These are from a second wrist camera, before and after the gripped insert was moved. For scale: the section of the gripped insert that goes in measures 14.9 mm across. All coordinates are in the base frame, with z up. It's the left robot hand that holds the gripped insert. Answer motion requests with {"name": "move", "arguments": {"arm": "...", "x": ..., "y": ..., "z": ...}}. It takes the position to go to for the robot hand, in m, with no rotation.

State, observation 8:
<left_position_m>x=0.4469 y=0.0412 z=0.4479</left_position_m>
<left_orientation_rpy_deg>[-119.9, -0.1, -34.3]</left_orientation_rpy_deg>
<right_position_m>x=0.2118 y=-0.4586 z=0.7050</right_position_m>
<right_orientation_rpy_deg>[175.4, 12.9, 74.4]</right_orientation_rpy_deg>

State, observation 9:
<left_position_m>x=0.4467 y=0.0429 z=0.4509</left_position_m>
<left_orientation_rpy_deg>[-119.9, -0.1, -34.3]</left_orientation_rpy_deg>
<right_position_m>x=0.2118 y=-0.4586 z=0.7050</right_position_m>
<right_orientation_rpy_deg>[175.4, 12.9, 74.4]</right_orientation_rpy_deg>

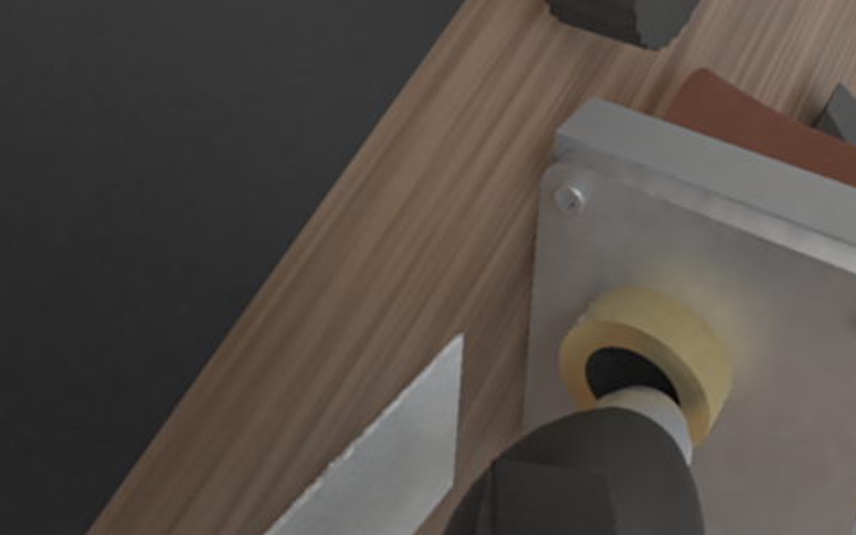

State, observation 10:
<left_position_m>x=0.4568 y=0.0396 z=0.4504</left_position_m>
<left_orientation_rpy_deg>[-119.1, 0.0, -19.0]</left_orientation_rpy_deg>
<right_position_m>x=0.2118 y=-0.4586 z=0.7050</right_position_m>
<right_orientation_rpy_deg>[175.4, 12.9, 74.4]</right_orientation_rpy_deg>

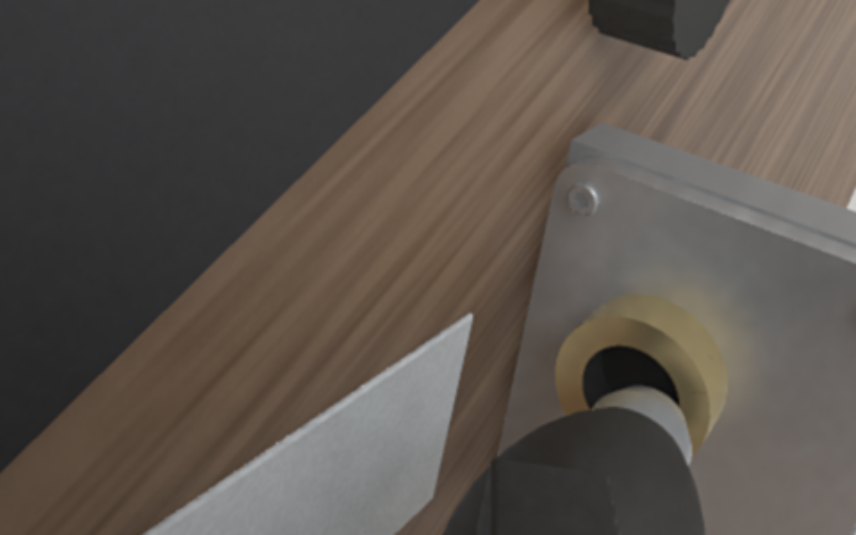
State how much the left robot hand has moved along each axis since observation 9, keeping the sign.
x=0.0101 y=-0.0033 z=-0.0005
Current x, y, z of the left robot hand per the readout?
x=0.4568 y=0.0396 z=0.4504
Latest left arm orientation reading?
[-119.1, 0.0, -19.0]
